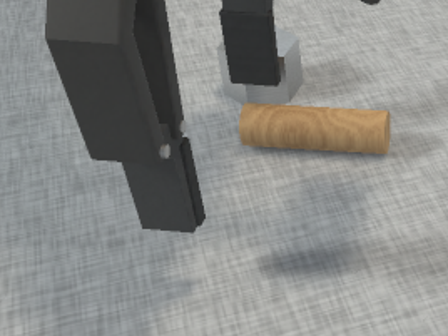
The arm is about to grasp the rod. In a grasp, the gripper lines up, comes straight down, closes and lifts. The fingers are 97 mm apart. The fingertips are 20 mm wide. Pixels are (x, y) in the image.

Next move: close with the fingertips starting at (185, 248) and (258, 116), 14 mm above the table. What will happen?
A finger hits the rod on the way in.
